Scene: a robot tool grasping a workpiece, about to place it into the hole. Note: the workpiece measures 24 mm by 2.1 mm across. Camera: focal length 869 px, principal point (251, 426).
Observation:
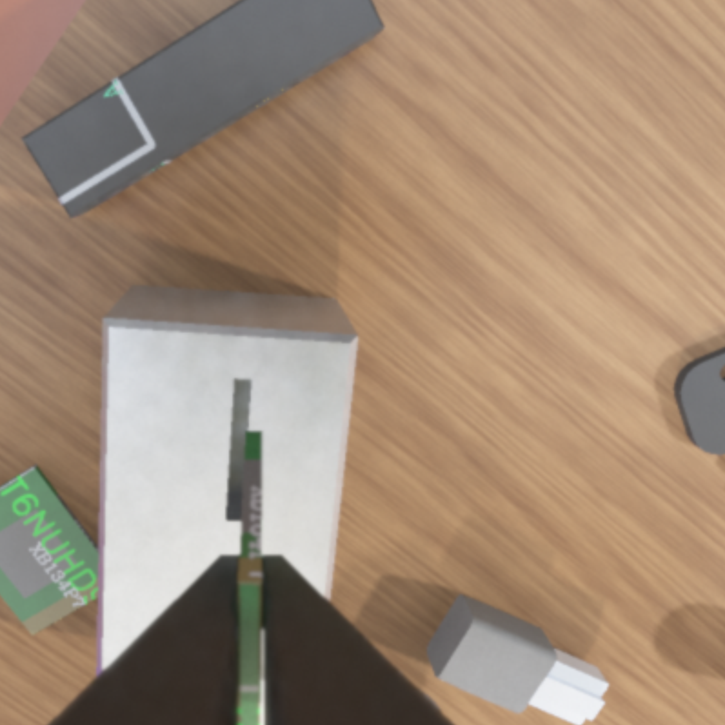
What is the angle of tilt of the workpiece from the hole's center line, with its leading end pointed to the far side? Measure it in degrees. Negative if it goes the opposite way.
-7
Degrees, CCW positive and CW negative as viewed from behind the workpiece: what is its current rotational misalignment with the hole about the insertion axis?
4°
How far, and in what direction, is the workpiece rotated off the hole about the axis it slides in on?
4 degrees counterclockwise
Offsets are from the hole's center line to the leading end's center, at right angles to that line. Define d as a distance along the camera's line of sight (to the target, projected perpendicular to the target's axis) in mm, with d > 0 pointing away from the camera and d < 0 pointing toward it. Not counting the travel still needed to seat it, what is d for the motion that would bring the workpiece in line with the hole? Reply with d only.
3
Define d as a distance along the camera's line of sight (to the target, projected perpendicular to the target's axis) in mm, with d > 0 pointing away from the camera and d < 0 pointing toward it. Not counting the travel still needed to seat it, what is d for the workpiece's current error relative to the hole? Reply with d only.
-3
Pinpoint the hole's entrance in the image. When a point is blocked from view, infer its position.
(238, 451)
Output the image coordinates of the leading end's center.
(254, 514)
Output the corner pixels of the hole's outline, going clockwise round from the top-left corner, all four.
(234, 378), (251, 379), (241, 521), (224, 520)
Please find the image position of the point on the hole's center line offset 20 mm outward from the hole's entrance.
(236, 498)
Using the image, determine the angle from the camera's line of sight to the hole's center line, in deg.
19
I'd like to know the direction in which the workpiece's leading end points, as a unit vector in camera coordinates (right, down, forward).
[0.02, -0.42, 0.91]
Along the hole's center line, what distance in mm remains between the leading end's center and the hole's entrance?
32 mm
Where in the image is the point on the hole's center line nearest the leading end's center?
(234, 533)
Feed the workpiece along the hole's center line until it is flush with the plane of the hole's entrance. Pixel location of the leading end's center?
(253, 437)
